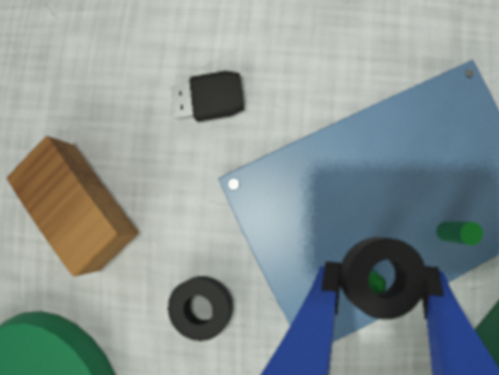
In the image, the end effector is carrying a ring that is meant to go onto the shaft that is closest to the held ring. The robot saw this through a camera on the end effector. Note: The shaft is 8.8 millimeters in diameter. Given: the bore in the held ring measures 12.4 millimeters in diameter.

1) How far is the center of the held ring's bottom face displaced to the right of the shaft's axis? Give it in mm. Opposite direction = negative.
0.3
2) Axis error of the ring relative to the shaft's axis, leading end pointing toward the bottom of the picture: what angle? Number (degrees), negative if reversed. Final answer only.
0
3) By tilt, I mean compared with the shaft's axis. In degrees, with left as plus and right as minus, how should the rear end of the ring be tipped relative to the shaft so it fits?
+8°
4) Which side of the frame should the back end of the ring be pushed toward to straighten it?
Left
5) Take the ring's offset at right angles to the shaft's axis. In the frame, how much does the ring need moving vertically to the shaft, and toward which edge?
4.3 mm, toward the bottom edge
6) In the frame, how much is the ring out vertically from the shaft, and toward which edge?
4.3 mm, toward the top edge
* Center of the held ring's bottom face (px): (377, 275)
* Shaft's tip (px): (374, 285)
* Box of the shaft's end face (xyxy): [361, 273, 386, 297]
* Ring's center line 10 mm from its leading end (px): (385, 278)
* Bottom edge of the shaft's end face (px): (374, 297)
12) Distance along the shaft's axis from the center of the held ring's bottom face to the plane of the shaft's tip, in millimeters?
Hard to tell when looking along the axis: roughly 1 to 20 mm. A look from the side would help.
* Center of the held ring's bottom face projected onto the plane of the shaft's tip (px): (375, 273)
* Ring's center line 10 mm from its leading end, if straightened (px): (381, 278)
